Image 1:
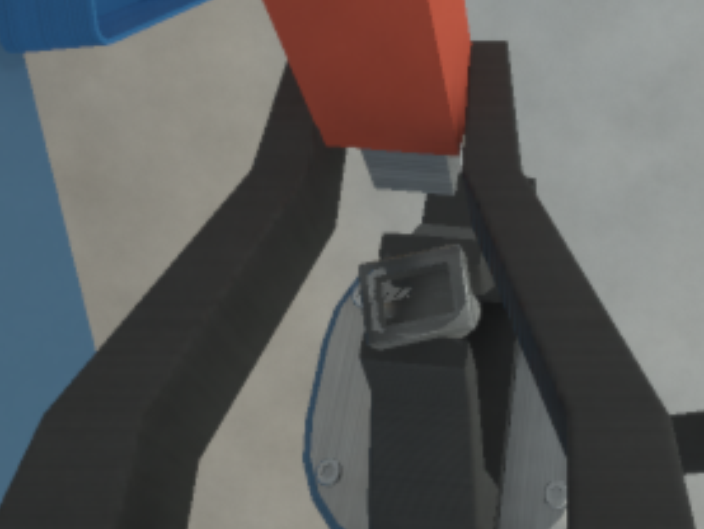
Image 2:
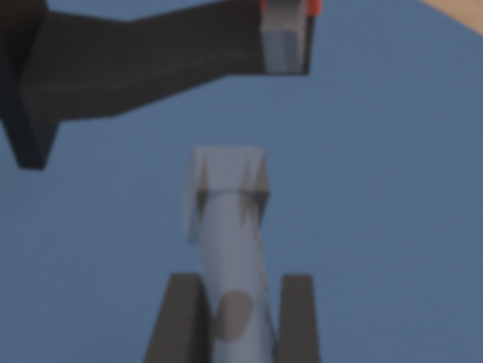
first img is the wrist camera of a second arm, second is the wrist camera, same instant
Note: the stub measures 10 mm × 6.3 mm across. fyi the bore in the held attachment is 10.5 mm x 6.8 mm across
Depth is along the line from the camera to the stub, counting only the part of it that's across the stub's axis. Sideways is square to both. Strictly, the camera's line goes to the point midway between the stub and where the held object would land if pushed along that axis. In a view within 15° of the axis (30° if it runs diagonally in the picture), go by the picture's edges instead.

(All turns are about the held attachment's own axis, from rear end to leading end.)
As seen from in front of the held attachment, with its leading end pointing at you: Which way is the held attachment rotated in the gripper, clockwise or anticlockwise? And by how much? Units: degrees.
Anticlockwise, 16.6°
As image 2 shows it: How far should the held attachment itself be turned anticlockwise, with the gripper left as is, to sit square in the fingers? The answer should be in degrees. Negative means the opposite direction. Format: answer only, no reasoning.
16.6
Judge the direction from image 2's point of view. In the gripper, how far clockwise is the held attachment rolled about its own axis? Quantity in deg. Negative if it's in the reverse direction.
16.6
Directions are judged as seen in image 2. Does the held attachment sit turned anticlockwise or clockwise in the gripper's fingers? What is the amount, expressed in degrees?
Clockwise, 16.6°
